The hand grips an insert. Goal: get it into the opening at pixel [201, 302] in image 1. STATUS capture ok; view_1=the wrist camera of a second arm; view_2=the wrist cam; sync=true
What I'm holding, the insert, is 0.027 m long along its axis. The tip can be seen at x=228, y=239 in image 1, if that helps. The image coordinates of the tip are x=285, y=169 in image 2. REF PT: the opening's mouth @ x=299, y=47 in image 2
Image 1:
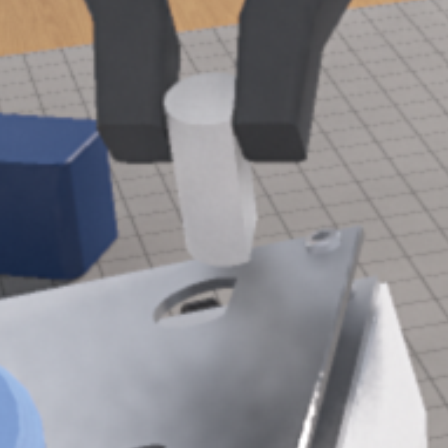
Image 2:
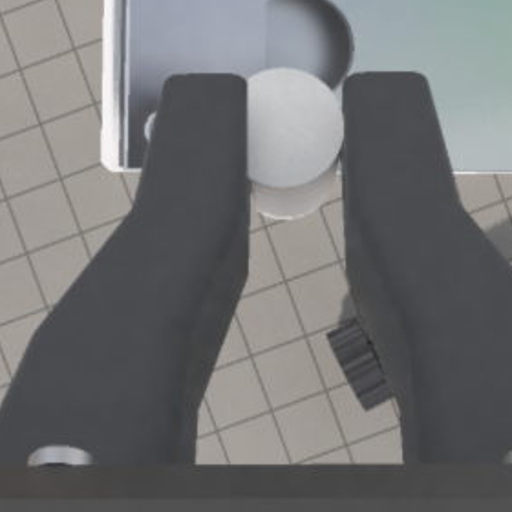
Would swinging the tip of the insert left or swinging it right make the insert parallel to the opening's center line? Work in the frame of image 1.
Right

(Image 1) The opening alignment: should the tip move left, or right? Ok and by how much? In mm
7.3 mm left

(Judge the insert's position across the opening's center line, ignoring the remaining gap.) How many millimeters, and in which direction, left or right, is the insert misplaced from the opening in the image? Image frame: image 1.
7.3 mm, right

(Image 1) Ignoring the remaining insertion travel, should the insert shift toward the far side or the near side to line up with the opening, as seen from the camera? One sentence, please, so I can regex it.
It should shift toward the near side.

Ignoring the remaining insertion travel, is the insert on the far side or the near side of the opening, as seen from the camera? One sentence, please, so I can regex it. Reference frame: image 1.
It is on the far side.

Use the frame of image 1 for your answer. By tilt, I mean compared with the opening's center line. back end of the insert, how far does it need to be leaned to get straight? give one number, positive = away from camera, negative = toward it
+17°

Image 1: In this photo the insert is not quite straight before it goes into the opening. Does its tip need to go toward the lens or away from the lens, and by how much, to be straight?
Toward the lens, 17°
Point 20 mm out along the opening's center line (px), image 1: x=159, y=184
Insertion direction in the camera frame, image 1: [0.26, 0.85, 0.46]
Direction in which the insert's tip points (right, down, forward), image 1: [0.05, 0.73, 0.68]
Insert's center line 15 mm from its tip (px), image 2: x=284, y=147
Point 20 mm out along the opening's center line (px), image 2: x=338, y=39
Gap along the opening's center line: 2.3 mm
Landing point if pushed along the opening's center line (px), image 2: x=281, y=168
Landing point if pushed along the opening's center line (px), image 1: x=233, y=251

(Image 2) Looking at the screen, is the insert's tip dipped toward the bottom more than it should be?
Yes

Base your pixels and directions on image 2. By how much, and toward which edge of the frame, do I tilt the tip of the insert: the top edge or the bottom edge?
14° toward the top edge
